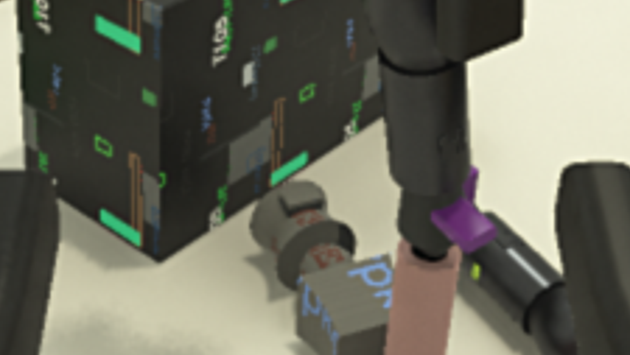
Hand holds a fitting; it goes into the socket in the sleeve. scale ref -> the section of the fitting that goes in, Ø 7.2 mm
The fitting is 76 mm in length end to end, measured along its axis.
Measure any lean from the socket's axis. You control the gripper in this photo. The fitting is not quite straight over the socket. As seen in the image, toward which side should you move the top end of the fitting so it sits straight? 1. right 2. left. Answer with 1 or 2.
1

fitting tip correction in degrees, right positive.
-8.2

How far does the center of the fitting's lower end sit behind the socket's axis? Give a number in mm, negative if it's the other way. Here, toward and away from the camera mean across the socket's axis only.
-1

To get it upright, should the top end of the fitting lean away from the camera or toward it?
away

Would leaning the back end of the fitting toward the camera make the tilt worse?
Yes
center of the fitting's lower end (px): [435, 246]
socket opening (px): [429, 249]
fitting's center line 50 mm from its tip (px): [421, 41]
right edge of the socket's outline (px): [448, 252]
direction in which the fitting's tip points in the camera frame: [0.11, 0.82, 0.56]
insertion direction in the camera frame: [-0.06, 0.89, 0.46]
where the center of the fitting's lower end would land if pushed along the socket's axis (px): [434, 253]
